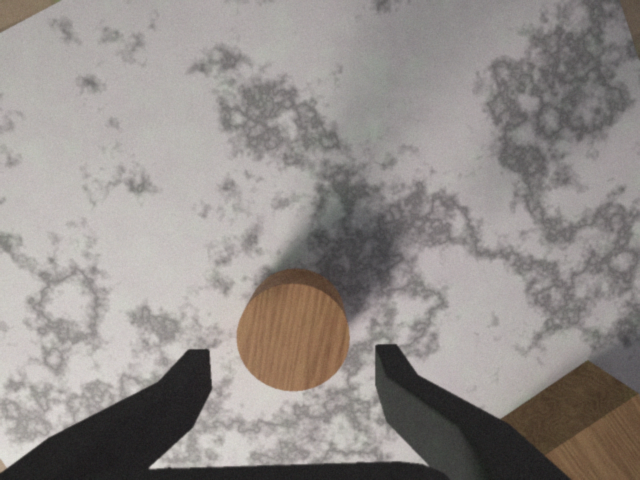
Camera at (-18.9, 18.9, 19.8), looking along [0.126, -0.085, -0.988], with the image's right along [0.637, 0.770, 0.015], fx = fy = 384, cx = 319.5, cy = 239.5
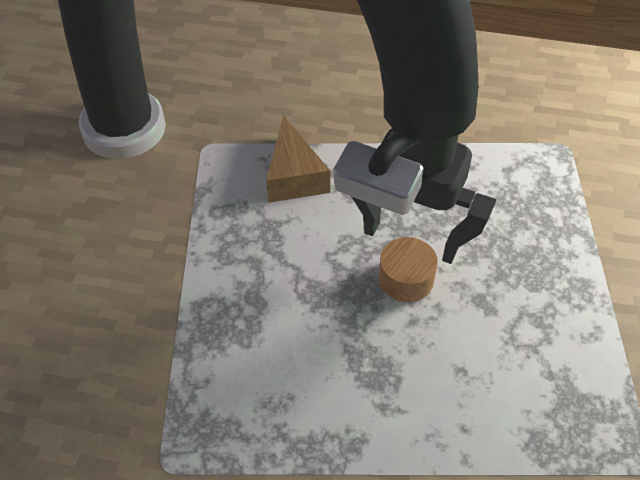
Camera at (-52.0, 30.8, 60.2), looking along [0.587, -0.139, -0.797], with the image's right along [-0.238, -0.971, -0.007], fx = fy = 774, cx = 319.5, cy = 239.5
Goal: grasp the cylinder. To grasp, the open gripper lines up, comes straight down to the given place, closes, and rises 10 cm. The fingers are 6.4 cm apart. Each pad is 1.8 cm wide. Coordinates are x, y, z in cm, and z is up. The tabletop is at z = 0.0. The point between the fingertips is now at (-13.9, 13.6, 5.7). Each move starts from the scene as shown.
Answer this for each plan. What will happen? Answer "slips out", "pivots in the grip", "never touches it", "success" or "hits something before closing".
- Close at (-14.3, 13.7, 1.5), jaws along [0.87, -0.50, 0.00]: success
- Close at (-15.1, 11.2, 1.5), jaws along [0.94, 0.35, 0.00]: hits something before closing
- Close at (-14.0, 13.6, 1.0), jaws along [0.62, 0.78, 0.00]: success
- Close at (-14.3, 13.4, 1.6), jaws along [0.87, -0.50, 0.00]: success
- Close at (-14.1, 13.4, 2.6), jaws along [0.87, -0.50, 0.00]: success
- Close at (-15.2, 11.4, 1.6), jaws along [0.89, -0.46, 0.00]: slips out
